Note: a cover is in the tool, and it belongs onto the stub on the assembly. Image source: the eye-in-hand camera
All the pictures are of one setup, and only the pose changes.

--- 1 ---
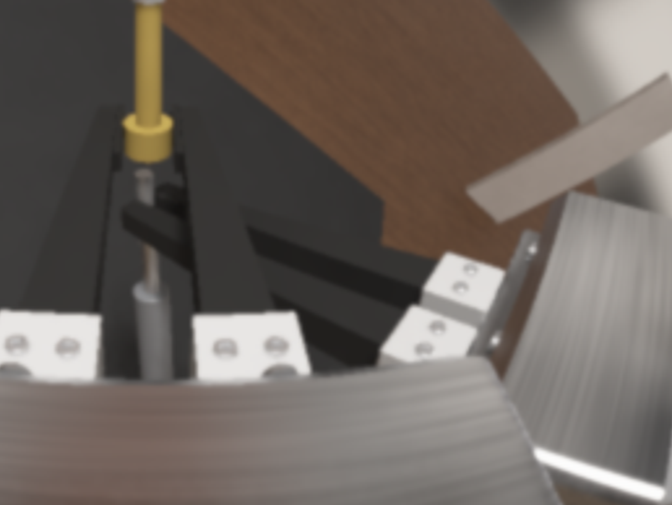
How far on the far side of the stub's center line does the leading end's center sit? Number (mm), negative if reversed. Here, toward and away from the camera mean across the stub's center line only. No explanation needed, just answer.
-1.4
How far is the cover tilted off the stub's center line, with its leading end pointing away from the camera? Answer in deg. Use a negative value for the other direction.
2
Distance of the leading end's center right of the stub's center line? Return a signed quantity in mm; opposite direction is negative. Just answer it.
1.8
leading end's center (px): (148, 151)

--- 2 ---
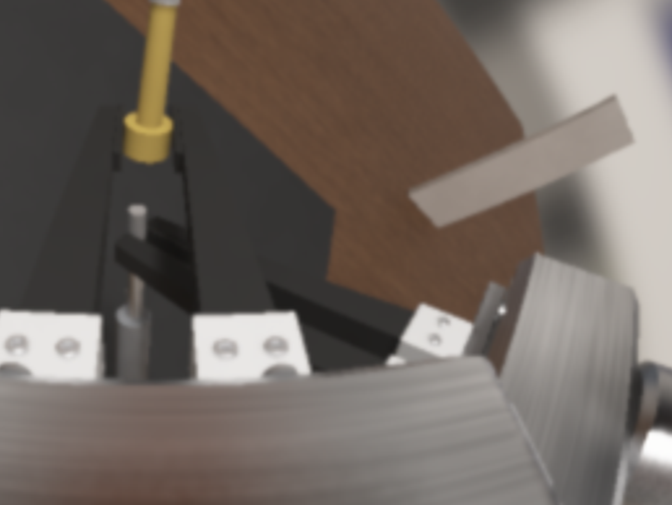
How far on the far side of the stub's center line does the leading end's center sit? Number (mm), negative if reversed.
-0.6
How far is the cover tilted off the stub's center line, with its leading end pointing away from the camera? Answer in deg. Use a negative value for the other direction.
0
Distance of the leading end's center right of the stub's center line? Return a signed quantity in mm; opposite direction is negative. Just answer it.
1.6
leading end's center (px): (145, 150)

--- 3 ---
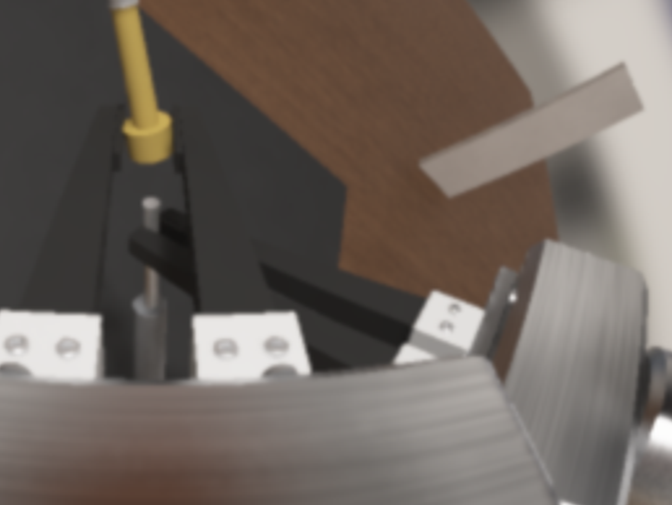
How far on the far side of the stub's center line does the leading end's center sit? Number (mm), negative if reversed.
-2.0
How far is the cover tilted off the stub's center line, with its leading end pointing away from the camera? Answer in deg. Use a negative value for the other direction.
-1
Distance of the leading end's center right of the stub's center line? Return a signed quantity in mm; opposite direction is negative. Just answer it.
0.1
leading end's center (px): (151, 150)

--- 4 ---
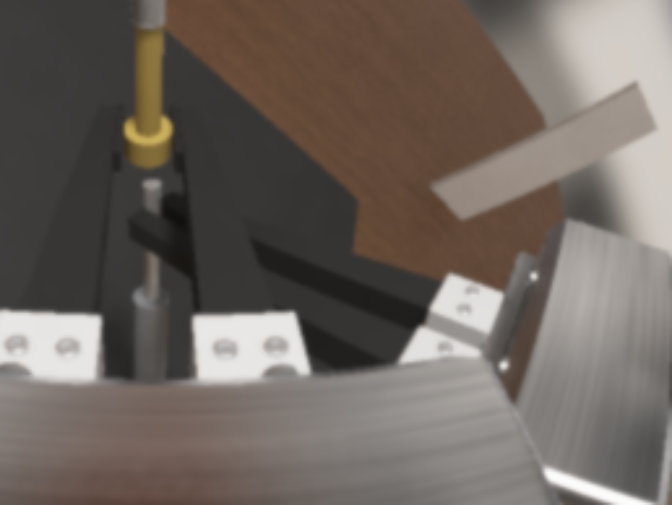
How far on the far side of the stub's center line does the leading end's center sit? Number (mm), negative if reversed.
2.7
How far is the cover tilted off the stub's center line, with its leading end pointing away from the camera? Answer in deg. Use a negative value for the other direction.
14
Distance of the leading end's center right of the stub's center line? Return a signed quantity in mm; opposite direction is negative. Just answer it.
-1.4
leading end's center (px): (148, 152)

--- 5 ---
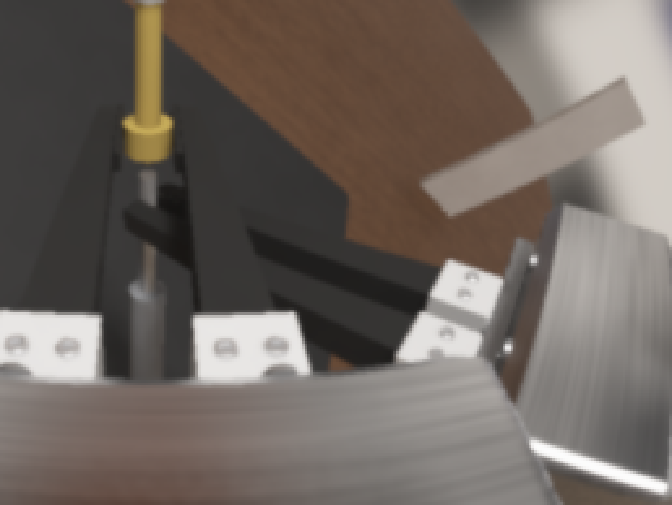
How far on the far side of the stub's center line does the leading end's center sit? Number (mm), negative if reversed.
0.0
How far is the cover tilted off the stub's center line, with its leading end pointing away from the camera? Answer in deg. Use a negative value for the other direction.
0
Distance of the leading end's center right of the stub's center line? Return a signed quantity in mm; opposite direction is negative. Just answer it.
0.0
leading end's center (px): (148, 151)
